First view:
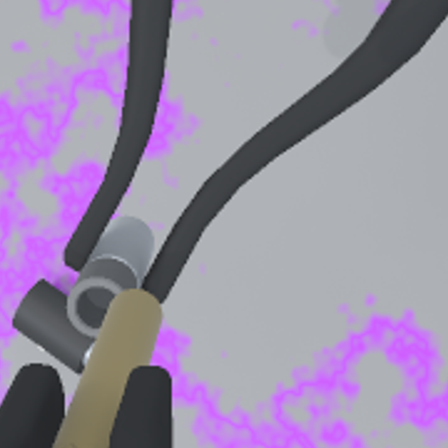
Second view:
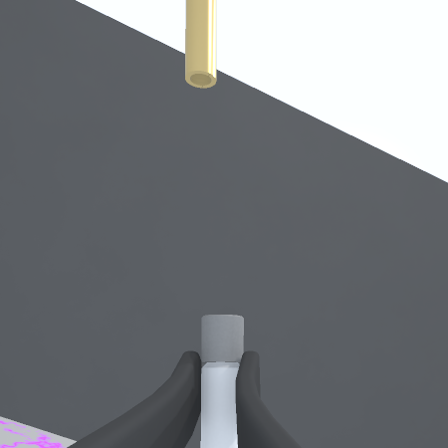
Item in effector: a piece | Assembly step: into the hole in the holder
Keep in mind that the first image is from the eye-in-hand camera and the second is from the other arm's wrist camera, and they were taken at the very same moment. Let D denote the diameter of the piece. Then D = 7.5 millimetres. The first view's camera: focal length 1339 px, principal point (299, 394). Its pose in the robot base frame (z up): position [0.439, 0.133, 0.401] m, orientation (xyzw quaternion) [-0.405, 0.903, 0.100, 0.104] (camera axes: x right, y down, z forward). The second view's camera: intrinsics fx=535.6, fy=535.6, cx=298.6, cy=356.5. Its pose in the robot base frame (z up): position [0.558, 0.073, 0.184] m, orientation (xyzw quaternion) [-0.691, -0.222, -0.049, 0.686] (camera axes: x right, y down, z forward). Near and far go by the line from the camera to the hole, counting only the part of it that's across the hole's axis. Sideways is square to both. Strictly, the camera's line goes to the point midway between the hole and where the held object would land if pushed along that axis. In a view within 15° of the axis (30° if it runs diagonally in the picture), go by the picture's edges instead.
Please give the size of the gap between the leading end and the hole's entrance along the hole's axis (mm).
55.1 mm

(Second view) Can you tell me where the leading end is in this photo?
(200, 79)

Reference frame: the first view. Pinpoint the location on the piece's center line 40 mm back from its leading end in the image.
(94, 435)

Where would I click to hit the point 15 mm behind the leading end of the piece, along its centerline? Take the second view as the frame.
(201, 19)

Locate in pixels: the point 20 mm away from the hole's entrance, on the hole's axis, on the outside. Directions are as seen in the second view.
(223, 245)

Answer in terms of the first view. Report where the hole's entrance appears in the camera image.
(98, 308)

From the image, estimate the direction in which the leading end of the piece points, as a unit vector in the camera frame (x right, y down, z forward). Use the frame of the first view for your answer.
[0.00, -0.38, 0.92]

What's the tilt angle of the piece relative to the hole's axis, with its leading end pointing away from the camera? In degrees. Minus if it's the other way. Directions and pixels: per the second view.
0

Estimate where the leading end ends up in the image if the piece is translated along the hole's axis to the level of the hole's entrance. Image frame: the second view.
(199, 305)

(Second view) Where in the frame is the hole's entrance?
(222, 316)

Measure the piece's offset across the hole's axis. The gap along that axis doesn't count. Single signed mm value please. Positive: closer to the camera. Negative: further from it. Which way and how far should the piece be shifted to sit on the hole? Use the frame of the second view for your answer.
-21.4

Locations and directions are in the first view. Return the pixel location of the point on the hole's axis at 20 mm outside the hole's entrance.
(81, 347)

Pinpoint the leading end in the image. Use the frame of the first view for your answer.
(135, 314)

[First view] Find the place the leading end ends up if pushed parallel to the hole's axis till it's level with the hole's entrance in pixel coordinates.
(170, 213)

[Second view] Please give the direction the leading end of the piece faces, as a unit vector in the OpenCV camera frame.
[0.00, 1.00, -0.05]

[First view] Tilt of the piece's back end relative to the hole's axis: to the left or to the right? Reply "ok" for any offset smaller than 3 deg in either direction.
ok

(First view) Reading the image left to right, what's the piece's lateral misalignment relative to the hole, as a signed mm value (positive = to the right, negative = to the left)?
+5.6 mm

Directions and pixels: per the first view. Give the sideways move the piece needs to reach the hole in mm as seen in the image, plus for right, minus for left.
-5.6 mm
